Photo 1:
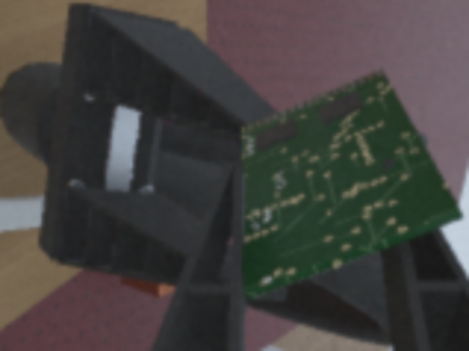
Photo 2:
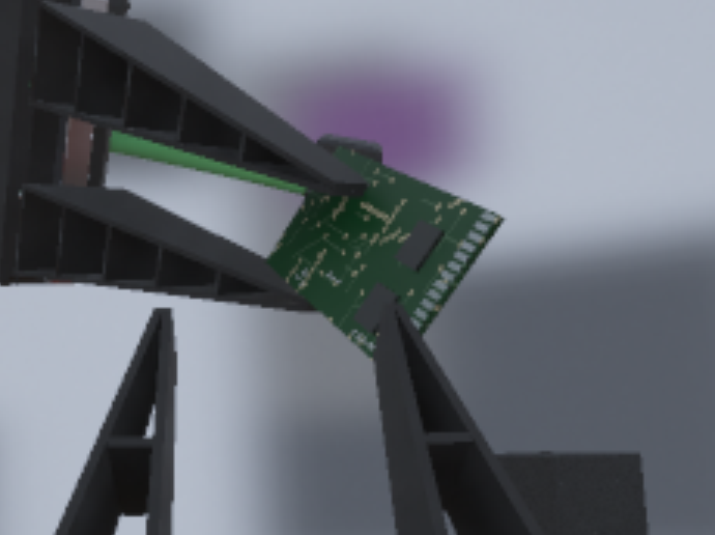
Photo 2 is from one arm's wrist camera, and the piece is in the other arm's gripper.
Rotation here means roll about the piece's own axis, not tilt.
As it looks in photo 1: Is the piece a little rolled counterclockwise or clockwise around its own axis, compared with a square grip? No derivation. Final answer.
counterclockwise
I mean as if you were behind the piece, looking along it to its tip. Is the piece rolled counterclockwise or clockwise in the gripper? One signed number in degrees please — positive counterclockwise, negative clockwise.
+22
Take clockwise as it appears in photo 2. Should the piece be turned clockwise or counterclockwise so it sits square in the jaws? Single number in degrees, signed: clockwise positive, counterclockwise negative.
-22
